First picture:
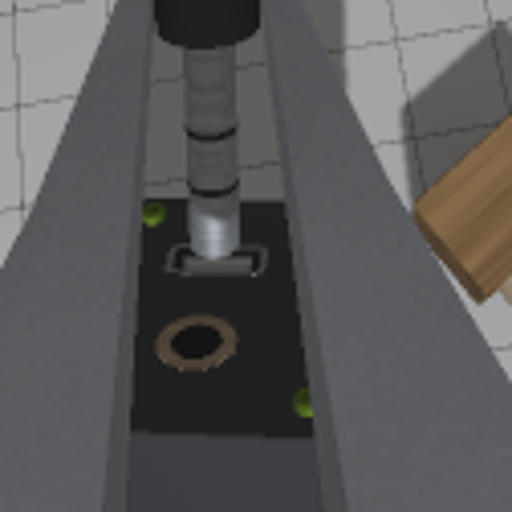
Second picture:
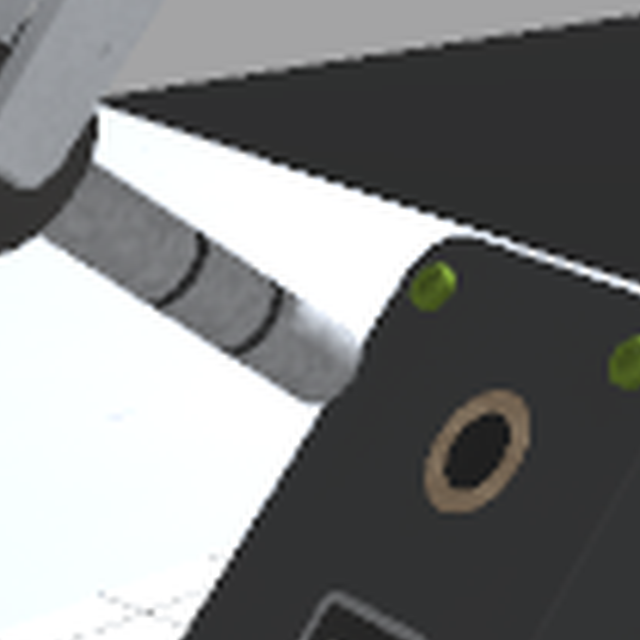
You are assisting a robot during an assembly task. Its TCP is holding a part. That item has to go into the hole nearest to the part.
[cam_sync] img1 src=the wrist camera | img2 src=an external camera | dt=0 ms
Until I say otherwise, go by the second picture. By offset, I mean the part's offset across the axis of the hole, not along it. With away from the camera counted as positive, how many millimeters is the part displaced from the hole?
2.7 mm
